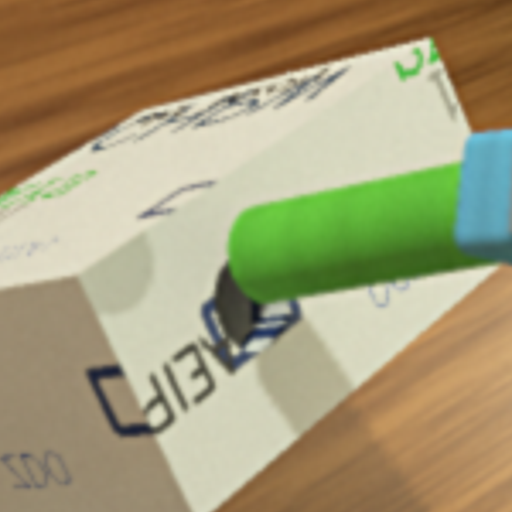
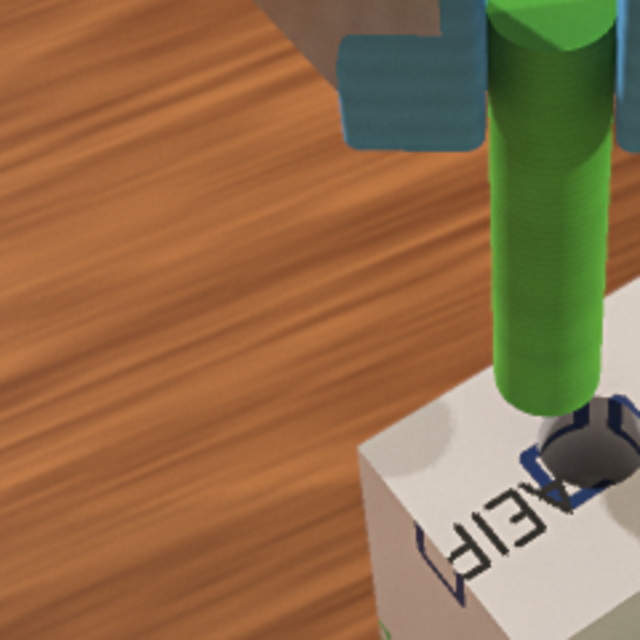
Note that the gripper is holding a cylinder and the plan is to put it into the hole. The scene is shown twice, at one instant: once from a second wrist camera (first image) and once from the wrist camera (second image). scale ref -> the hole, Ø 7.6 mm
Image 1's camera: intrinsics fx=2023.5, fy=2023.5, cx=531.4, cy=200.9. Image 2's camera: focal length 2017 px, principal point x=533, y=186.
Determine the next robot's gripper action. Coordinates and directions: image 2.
Move the cylinder 3 mm right and 2 mm toward the camera. Then slide it straight in.
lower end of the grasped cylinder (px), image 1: x=264, y=254
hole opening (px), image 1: x=252, y=301
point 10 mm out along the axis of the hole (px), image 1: x=346, y=287
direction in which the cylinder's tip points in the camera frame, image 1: [-0.77, 0.15, 0.62]
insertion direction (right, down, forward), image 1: [-0.77, 0.13, 0.63]
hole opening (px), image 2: x=592, y=441
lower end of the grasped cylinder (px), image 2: x=547, y=372
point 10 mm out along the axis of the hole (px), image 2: x=595, y=358
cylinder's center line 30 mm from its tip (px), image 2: x=551, y=64
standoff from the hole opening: 5 mm
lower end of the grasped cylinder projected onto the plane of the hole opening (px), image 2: x=546, y=410
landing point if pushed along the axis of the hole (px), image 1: x=222, y=261
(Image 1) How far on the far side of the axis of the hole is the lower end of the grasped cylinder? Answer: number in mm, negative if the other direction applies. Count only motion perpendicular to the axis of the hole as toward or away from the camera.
-2
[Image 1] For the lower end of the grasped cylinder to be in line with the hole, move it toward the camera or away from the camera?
away
